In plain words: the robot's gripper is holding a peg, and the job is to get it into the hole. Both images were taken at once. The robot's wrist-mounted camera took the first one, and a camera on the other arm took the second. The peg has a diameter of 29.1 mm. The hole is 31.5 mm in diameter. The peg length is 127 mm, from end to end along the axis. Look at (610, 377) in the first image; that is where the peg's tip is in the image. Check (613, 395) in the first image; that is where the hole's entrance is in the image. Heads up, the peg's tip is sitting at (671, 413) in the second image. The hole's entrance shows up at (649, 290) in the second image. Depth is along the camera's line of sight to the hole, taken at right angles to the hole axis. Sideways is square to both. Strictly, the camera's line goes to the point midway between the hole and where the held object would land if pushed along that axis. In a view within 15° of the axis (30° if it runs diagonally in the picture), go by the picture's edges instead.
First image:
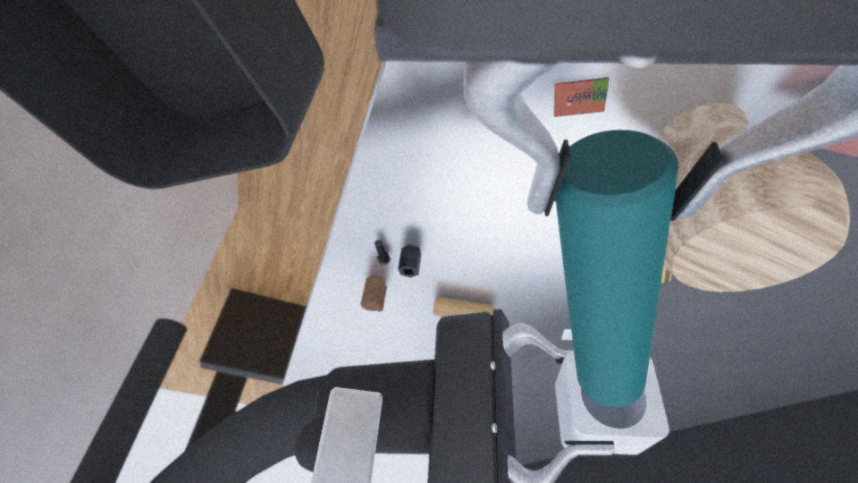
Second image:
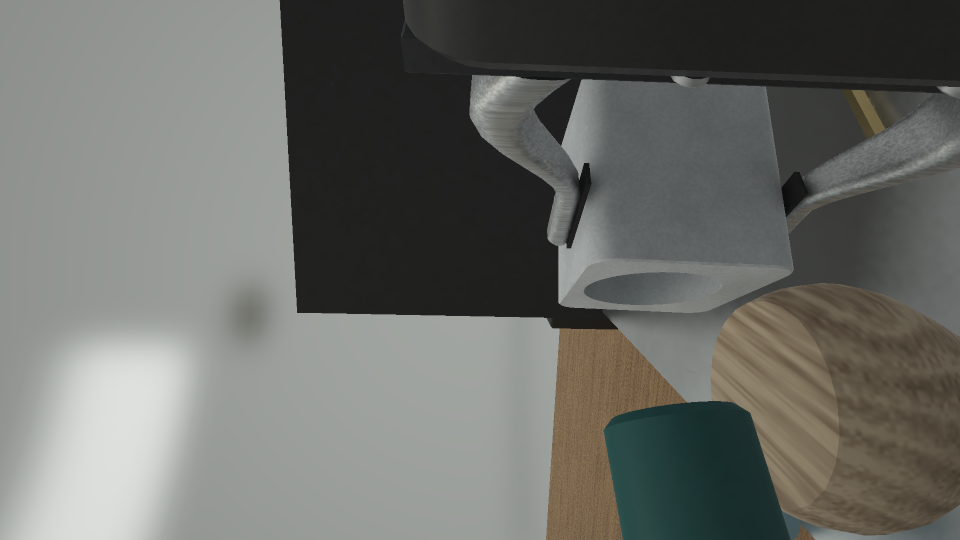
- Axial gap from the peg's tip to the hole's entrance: 28.6 mm

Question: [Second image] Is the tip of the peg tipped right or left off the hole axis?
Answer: Left

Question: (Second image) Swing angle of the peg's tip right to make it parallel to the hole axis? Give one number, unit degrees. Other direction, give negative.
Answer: 10
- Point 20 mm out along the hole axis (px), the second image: (654, 374)
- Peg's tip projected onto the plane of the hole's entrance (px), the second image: (662, 283)

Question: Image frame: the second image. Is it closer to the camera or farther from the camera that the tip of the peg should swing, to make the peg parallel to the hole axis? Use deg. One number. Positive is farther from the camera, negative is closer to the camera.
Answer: -7

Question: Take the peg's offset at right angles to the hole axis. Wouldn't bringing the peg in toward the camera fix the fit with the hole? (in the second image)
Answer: No

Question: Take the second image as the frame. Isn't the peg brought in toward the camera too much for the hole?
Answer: Yes
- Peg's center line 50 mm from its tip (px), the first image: (610, 320)
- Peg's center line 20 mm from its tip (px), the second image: (697, 520)
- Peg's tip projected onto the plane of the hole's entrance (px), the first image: (598, 394)

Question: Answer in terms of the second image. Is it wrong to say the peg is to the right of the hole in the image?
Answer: No

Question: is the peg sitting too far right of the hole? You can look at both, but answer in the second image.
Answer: yes
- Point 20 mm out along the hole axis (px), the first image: (622, 384)

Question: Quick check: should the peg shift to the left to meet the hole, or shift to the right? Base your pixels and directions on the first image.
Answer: It should shift to the right.
